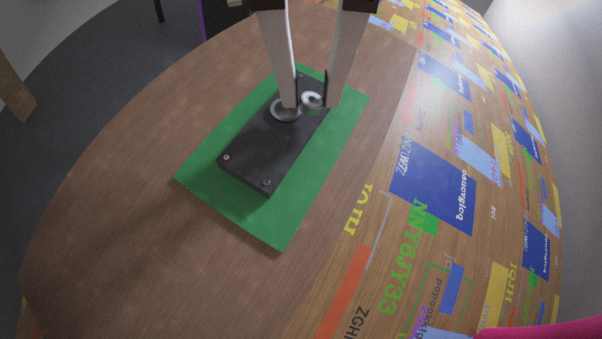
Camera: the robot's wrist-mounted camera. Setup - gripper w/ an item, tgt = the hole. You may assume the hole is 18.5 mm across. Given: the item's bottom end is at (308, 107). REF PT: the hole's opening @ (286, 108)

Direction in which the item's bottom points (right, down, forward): [-0.31, 0.46, 0.83]
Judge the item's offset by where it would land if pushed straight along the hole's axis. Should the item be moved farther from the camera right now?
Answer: Yes
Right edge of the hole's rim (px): (298, 110)
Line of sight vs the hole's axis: 42 degrees
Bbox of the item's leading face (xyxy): [297, 98, 320, 116]
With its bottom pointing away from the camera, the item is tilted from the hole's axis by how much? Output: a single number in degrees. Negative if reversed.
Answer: -3
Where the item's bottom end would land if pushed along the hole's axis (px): (307, 113)
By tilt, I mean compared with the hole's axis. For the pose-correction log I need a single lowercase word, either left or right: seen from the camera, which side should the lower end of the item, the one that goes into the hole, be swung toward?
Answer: right
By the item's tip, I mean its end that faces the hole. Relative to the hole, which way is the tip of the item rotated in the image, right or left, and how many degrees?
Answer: Left, 10 degrees
